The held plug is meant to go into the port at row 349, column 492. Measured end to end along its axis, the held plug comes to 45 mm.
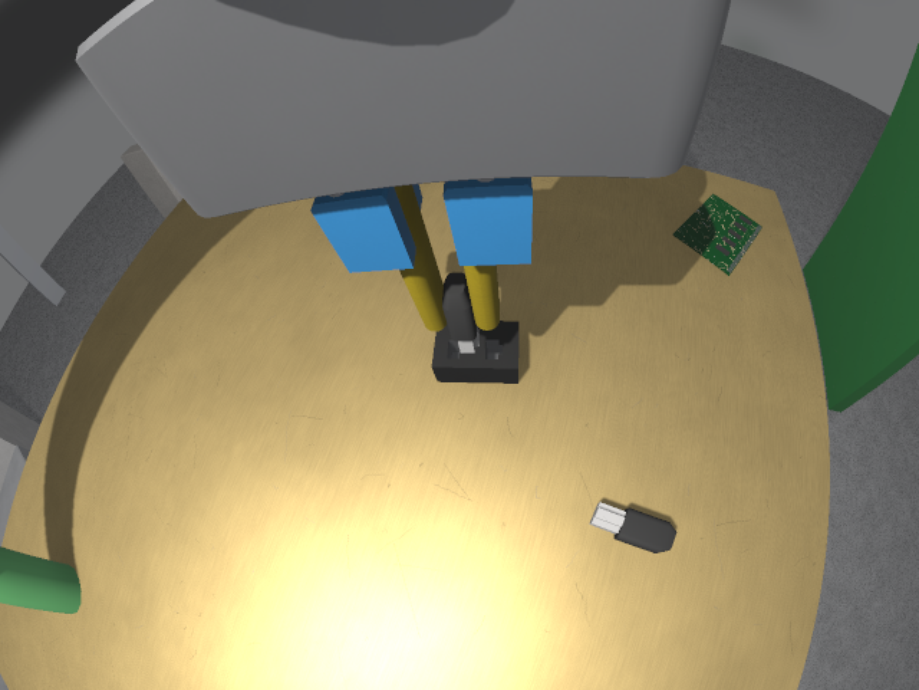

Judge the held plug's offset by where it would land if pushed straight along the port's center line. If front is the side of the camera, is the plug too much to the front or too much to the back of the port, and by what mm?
Too much to the front, 10.4 mm.
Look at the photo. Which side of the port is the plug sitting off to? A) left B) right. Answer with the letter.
A
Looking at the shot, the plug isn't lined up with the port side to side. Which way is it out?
Left
